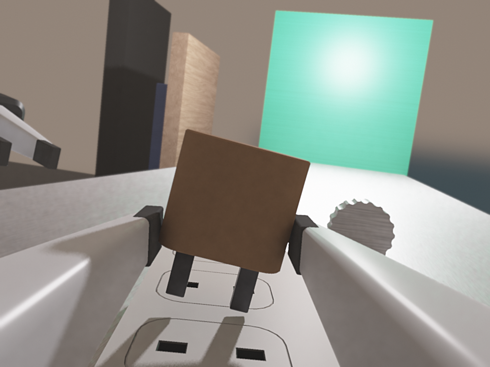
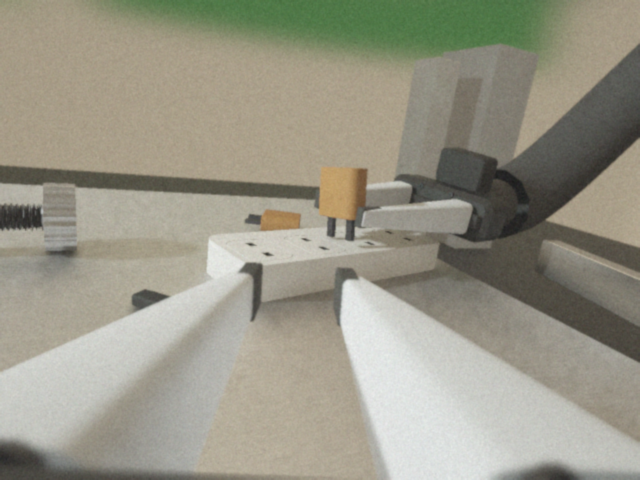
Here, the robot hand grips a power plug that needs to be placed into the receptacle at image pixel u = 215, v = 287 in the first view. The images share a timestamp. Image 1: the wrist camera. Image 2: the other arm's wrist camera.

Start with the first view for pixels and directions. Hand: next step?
Tilt the power plug's top 8° to the left, pivoting on its tip. Shift the power plug 3 mm to the right and 23 mm away from the viewer. Then guide it straight in.
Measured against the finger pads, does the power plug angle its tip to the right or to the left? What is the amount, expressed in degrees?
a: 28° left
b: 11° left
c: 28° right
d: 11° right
b
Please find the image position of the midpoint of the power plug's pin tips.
(206, 301)
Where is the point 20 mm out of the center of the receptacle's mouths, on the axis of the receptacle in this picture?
(221, 237)
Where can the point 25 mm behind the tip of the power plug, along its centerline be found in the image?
(225, 231)
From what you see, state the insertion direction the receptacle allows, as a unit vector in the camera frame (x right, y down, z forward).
[-0.12, 0.99, 0.12]
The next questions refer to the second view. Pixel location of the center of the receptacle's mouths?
(314, 243)
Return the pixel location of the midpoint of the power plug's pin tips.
(340, 238)
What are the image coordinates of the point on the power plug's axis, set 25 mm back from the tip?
(341, 206)
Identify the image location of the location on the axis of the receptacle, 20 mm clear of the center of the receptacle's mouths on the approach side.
(318, 218)
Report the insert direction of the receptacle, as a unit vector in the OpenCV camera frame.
[-0.13, 0.96, 0.26]
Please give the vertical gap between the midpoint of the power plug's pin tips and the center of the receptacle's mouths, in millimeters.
3
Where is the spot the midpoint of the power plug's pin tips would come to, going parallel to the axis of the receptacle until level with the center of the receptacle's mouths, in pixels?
(339, 242)
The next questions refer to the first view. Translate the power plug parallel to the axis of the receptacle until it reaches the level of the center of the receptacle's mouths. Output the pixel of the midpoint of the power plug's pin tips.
(205, 310)
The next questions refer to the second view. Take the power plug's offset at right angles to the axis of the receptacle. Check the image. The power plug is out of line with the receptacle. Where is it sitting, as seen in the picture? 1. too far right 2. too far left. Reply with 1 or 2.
1
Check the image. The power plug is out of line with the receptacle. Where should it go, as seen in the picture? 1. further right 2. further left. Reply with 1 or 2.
2
